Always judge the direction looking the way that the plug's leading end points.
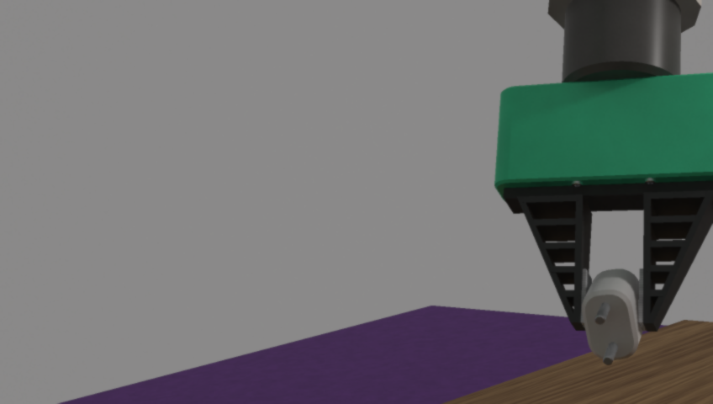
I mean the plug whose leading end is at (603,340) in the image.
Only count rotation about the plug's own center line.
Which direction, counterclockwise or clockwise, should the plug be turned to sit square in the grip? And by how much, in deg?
Counterclockwise, 6°
